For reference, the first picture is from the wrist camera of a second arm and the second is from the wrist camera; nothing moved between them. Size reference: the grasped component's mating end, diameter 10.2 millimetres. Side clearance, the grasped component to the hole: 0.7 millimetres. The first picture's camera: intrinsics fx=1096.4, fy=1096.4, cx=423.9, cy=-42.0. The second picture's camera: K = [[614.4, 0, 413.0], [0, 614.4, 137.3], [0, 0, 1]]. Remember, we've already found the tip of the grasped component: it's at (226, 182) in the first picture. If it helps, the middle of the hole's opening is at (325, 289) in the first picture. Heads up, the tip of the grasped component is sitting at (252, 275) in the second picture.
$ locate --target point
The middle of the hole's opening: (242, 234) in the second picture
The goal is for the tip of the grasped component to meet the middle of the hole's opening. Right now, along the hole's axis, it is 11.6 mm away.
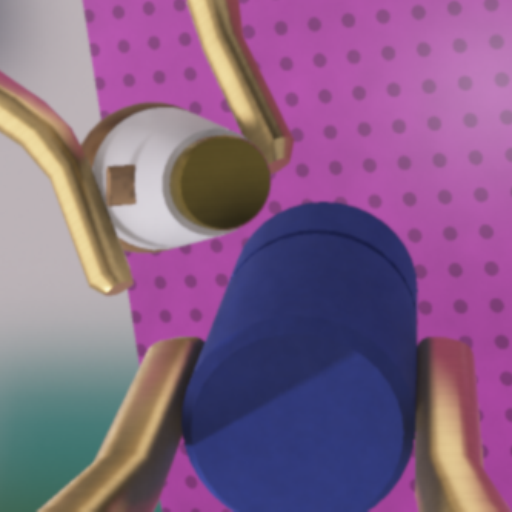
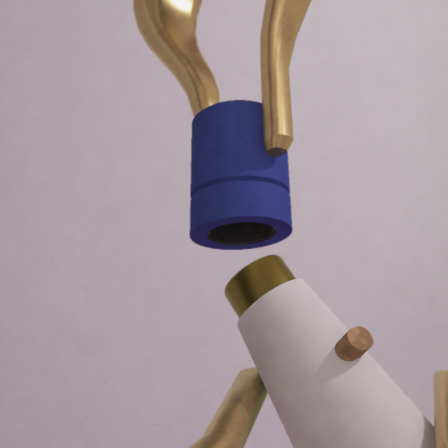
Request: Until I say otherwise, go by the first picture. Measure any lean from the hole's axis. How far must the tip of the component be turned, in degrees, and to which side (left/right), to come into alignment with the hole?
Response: 15 degrees, left

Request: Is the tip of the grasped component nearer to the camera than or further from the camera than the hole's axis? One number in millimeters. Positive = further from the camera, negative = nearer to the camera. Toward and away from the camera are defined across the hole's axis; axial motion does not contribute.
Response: -3

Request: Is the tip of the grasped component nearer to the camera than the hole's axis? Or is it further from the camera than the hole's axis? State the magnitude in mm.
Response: nearer, 3 mm

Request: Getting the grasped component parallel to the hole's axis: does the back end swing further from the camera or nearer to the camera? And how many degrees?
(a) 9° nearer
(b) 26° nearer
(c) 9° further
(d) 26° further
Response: b

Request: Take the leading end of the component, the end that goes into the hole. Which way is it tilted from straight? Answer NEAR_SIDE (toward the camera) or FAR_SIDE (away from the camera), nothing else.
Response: NEAR_SIDE

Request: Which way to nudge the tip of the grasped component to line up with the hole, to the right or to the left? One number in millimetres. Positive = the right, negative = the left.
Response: 13
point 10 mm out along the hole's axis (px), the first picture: (333, 246)
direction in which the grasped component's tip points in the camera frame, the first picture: [0.38, -0.17, -0.91]
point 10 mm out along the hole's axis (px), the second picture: (243, 287)
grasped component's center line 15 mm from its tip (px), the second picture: (304, 353)
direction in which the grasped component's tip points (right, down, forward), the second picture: [-0.61, -0.70, 0.37]
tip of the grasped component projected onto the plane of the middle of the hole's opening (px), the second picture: (250, 206)
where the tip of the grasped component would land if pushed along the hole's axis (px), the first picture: (204, 225)
